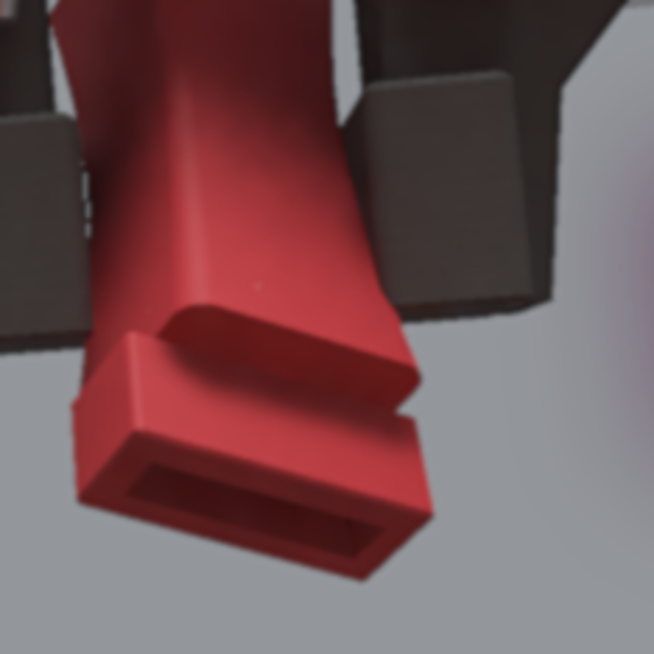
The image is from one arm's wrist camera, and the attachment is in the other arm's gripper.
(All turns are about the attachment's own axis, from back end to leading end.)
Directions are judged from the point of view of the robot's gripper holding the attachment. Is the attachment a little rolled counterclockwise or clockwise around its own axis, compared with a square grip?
counterclockwise
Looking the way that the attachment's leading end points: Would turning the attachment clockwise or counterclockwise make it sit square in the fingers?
clockwise
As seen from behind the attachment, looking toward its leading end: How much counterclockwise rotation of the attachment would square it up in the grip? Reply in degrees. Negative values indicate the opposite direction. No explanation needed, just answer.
-30.9
